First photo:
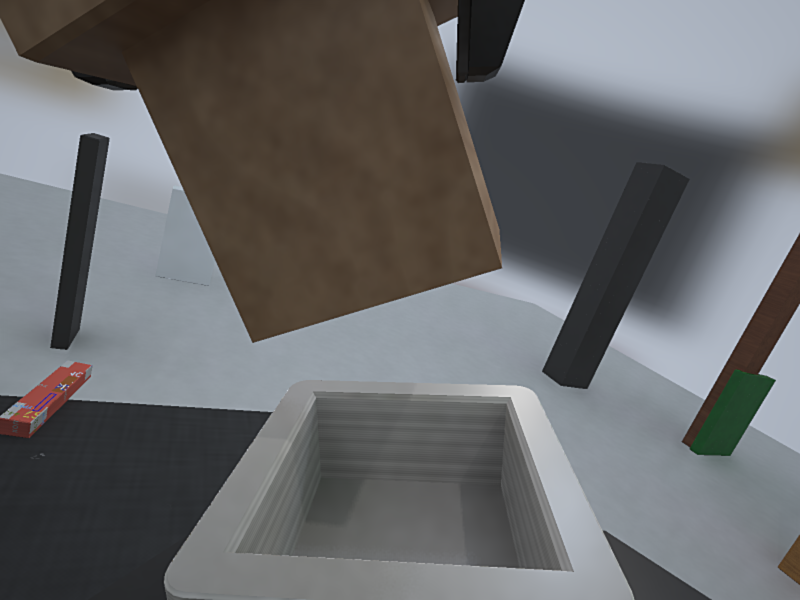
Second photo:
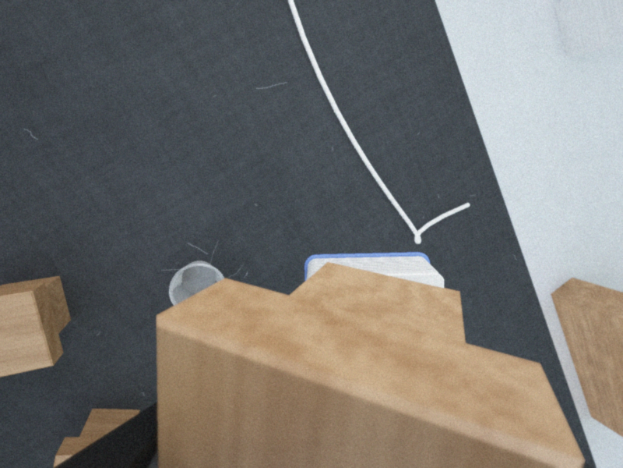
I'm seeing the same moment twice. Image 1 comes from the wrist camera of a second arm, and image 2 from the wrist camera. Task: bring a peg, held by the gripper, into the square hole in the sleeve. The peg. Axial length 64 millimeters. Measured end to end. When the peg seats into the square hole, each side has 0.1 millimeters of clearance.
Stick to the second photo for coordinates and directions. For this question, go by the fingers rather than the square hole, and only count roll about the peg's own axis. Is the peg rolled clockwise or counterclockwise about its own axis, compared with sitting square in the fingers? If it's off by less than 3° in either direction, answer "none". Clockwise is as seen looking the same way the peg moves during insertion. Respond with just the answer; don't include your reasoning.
Clockwise
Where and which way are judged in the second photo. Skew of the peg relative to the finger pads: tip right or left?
Right
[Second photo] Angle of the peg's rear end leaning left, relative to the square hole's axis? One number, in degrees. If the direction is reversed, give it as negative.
18
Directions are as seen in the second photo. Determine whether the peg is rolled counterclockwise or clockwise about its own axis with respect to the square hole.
Clockwise
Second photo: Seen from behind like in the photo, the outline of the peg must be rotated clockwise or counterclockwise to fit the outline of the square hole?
counterclockwise
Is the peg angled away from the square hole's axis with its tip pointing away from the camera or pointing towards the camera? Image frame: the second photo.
Away
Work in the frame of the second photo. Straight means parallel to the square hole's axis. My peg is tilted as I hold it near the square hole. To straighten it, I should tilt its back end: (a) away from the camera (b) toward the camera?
a
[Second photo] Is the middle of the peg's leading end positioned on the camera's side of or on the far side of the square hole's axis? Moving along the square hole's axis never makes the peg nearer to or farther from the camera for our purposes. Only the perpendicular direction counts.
Camera's side
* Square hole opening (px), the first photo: [404, 454]
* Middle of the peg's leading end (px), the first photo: [395, 277]
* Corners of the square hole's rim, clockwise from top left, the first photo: [315, 393], [506, 399], [562, 564], [234, 546]
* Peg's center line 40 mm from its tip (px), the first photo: [315, 56]
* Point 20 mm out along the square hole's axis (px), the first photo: [403, 341]
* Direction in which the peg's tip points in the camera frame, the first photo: [0.34, 0.92, 0.20]
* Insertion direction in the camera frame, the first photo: [0.00, 0.96, 0.27]
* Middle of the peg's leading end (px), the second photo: [379, 333]
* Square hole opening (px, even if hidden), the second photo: [373, 337]
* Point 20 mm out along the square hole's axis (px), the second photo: [382, 368]
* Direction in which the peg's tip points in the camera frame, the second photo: [0.36, -0.20, 0.91]
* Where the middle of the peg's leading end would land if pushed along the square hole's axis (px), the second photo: [367, 298]
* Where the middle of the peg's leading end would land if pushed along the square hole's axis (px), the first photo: [396, 403]
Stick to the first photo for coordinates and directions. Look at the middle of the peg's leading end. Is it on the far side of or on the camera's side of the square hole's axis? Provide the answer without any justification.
Far side
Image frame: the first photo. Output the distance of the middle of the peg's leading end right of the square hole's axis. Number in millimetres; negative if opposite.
-1
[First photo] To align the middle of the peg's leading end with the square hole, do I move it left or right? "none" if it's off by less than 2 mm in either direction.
none
